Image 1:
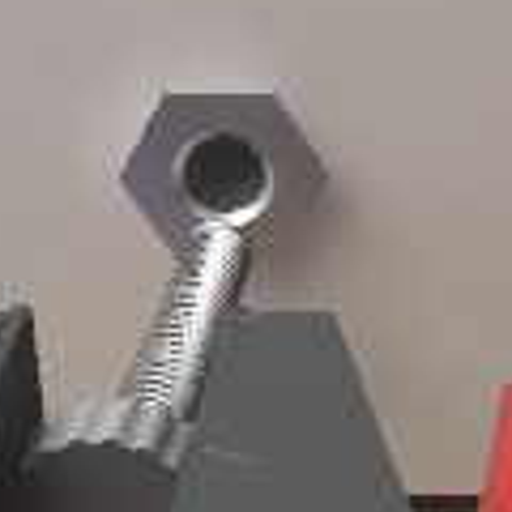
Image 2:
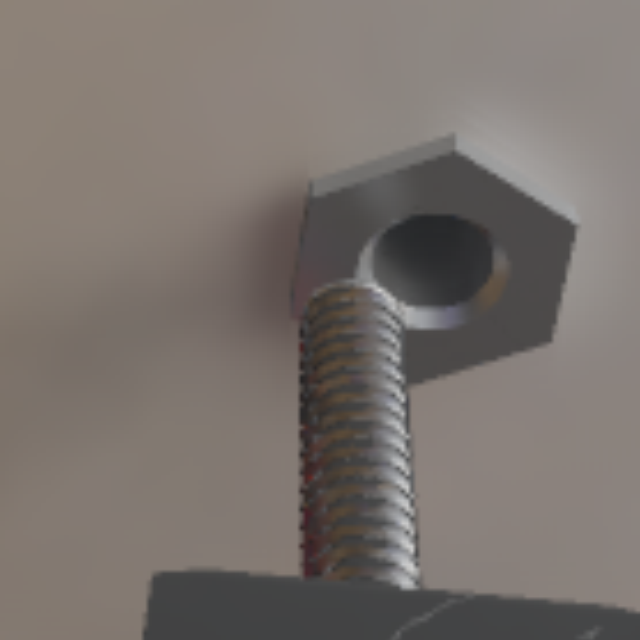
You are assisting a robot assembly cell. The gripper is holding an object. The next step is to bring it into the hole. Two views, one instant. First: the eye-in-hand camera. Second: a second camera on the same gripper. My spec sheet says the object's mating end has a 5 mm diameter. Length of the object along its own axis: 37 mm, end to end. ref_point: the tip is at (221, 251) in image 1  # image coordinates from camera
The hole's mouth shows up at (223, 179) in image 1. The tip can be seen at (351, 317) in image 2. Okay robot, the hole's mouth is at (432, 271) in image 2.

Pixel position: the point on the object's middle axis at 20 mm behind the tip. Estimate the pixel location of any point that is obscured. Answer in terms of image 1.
(166, 385)
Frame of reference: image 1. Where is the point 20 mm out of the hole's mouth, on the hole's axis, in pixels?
(185, 304)
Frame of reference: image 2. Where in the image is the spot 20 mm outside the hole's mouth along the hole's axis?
(455, 626)
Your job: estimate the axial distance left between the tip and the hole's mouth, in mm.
3.5
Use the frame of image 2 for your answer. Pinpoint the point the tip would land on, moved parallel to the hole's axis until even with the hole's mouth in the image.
(350, 264)
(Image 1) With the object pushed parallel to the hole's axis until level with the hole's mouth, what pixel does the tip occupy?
(226, 230)
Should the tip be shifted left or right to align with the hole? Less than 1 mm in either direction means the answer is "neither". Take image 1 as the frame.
Left
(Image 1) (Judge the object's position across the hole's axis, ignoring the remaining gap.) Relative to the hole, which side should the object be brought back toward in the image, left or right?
Left
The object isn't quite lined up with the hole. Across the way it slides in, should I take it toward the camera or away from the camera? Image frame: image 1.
toward
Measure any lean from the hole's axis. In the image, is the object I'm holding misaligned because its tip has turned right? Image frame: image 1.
Yes
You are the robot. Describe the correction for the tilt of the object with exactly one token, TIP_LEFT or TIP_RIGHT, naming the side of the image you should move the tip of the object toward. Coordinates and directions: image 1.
TIP_LEFT
